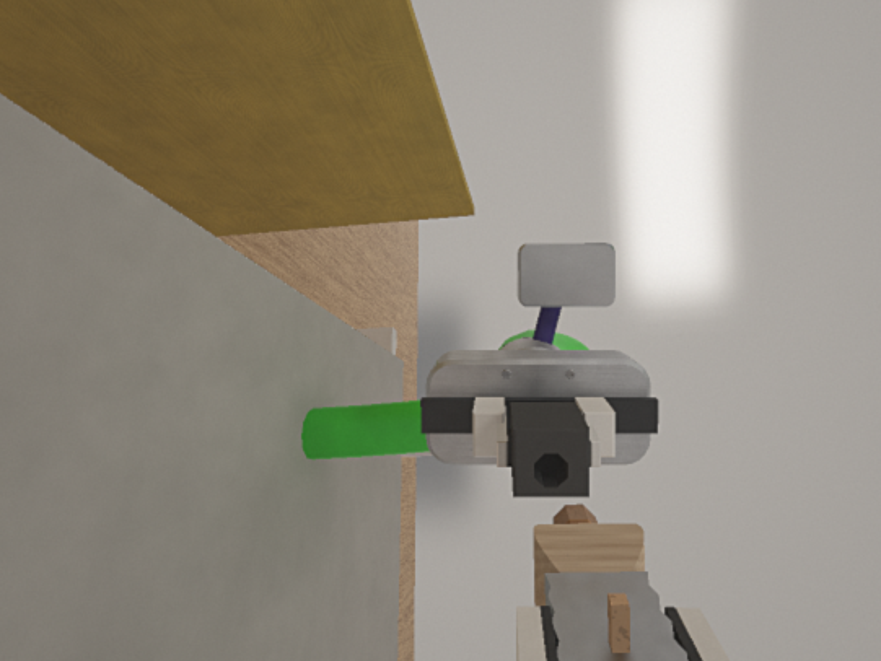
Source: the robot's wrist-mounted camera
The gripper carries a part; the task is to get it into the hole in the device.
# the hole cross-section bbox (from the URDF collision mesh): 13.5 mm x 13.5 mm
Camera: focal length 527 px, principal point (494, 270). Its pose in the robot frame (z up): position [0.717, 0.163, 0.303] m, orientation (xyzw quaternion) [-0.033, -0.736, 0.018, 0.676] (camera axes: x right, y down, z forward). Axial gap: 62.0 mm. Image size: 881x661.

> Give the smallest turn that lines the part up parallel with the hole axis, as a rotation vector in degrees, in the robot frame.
[0, 0, 0]
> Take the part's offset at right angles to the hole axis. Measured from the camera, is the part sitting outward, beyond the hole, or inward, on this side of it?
Inward
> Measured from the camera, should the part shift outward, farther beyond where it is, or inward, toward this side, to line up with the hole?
Outward
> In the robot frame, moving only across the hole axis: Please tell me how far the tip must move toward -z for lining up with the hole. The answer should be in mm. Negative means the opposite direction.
1.1
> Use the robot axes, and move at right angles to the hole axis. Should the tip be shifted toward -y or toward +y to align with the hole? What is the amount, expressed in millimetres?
+y, 9.7 mm
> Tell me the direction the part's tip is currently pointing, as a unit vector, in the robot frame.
[-1.00, 0.00, -0.07]
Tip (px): (574, 524)
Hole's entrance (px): (550, 470)
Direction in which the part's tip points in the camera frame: [0.01, -0.02, 1.00]
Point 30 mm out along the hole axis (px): (559, 505)
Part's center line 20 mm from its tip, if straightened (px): (585, 565)
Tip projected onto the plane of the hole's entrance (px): (551, 446)
